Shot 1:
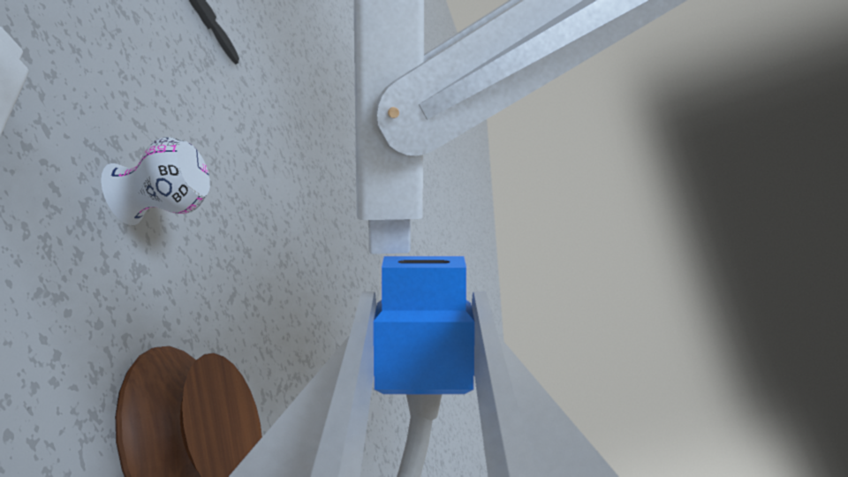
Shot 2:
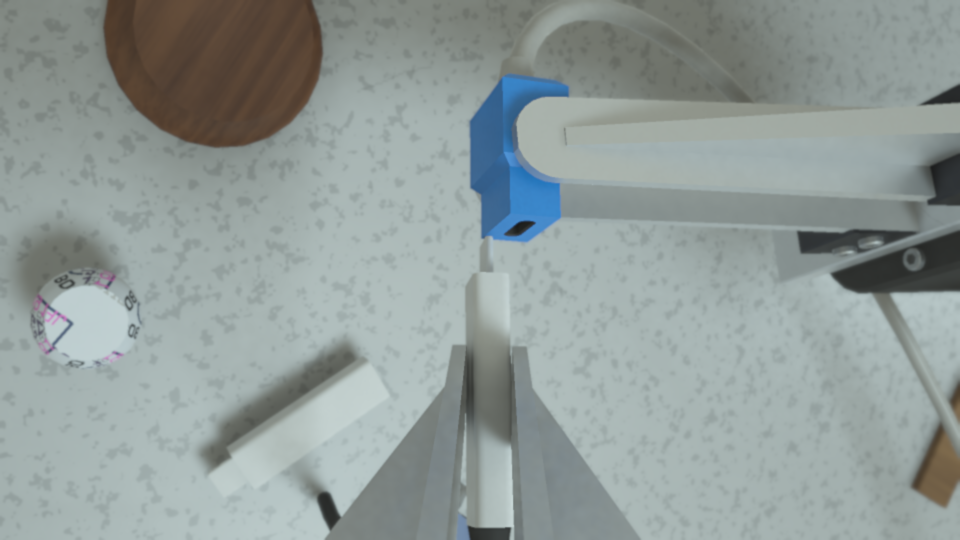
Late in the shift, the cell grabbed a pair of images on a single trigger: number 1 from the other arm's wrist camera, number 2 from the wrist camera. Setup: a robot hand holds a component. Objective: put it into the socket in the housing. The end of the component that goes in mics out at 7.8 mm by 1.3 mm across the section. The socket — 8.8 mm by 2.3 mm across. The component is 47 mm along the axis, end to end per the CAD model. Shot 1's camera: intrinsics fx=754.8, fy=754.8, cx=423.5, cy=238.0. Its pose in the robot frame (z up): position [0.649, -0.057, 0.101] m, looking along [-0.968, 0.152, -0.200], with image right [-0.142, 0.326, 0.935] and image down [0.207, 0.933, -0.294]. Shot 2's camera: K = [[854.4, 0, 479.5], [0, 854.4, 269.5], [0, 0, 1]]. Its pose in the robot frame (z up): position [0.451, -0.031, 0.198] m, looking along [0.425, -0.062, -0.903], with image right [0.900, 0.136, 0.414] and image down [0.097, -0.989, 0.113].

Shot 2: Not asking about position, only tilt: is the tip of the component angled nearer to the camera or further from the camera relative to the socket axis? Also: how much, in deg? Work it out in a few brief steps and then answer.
If it were straight, the component would be seen about 74° from end-on
It's seen about 74° from end-on
Its rear end leans 74 - 74 = 0°
Answer: 0°

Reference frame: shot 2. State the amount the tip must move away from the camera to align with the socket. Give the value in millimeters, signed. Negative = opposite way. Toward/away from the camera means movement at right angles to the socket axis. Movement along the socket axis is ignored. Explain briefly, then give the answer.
Shot 2: tip at (486, 241), socket at (519, 228)
Shot 1: tip at (389, 252), socket at (424, 261)
Let g be the gap along the axis, d the offset away from shot 2's camera, and s the offset to the right in shot 2
s ≈ -5.7 mm
In shot 2 it looks 2.1 mm out along the axis: 0.96 g + 0.29 d + 0.01 s = 2.1
In shot 1 it looks -6.4 mm across the axis (right is positive): -0.94 d + 0.33 s = -6.4
Solving: g = 0.8 mm, d = 4.8 mm
Answer: -4.8

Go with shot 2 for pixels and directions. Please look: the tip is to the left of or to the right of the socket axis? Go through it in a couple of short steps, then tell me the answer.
Tip at (486, 241), socket at (519, 228)
Gap along the axis ≈ 0.8 mm
Pushed straight in, it lands at (485, 237)
Its miss has a component of 33.6 px to the left
Scale that way ≈ 5.93 px/mm
Offset = 33.6 / 5.93 = 5.7 mm
Answer: left

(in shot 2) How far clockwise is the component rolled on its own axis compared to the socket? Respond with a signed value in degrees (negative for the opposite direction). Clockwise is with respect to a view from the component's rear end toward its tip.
-9

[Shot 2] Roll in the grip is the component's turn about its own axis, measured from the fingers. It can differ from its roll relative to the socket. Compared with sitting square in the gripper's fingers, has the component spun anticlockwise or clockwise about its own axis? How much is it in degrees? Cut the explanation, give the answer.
clockwise, 9°
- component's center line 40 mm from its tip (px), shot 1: (388, 30)
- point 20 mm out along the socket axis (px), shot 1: (424, 151)
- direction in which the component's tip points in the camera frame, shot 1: [-0.01, 0.98, 0.21]
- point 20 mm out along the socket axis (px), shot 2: (521, 348)
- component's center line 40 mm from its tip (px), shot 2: (488, 482)
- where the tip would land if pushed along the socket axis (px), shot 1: (389, 257)

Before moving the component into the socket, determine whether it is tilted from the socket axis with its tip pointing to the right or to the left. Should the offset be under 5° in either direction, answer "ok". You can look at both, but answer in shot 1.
ok

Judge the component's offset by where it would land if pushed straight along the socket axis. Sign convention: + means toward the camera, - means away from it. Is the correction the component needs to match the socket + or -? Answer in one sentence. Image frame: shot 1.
The correction is +.

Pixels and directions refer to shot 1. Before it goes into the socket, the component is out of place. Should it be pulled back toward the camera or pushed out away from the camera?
Pulled back
